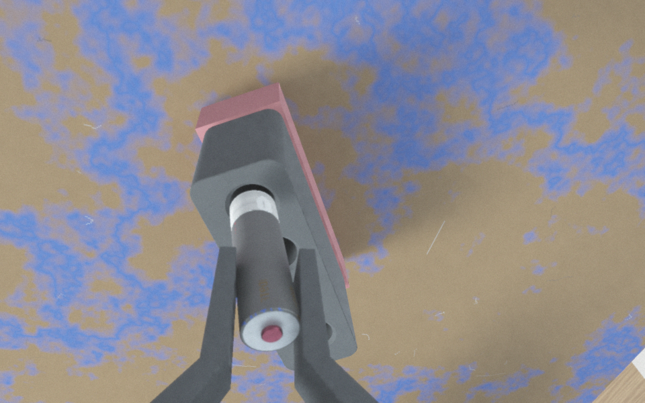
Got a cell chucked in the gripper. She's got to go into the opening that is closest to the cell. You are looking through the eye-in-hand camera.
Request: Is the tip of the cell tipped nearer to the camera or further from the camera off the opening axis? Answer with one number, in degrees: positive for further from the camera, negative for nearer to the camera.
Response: 0
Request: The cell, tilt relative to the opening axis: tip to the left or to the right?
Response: Left
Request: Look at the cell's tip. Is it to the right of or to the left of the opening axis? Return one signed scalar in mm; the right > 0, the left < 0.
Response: 0.1
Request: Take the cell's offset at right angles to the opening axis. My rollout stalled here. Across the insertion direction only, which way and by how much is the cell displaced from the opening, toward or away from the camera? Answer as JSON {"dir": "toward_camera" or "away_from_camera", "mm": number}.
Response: {"dir": "toward_camera", "mm": 4.0}
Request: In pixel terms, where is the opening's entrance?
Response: [252, 206]
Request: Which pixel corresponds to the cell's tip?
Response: [252, 209]
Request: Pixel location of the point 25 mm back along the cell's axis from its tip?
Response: [260, 260]
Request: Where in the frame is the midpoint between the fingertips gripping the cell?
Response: [266, 269]
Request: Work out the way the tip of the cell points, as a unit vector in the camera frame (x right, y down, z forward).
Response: [-0.21, -0.55, 0.81]
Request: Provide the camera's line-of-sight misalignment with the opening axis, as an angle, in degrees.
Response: 33
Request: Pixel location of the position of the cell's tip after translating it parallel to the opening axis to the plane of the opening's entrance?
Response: [253, 195]
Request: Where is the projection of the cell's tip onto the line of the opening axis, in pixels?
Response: [252, 219]
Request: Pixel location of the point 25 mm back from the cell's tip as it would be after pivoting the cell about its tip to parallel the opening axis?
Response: [250, 260]
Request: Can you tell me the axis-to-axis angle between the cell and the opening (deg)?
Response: 6
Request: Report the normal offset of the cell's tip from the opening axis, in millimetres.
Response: 4.0
